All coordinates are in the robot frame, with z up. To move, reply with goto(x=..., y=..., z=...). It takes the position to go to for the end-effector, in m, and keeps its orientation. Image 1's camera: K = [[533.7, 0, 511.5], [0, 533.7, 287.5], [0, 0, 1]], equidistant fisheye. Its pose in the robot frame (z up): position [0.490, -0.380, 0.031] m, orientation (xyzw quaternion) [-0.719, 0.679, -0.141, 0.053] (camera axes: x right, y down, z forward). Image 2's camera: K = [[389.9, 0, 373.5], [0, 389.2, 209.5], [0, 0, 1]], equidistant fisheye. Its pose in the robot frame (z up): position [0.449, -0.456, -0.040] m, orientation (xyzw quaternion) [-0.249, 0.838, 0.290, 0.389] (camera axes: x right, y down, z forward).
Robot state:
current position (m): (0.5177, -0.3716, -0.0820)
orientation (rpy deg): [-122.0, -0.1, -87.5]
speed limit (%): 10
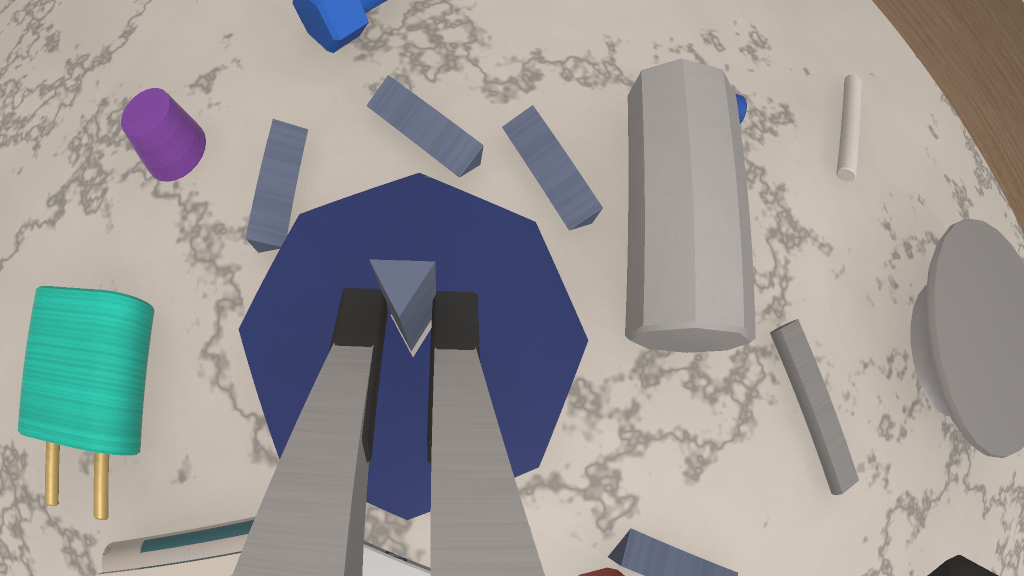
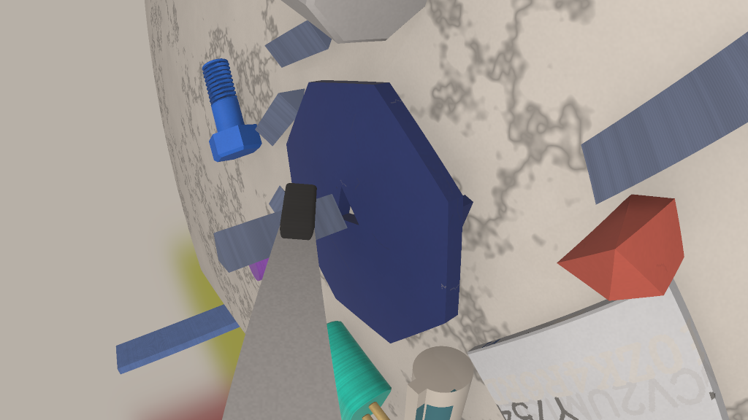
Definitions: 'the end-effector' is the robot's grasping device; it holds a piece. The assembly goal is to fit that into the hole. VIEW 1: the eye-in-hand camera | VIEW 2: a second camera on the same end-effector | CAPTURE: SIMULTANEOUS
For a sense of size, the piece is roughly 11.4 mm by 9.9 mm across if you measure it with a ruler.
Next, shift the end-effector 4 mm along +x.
goto(x=0.5217, y=-0.3716, z=-0.0820)

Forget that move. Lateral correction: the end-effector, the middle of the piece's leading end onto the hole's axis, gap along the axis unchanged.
goto(x=0.5179, y=-0.3718, z=-0.0820)
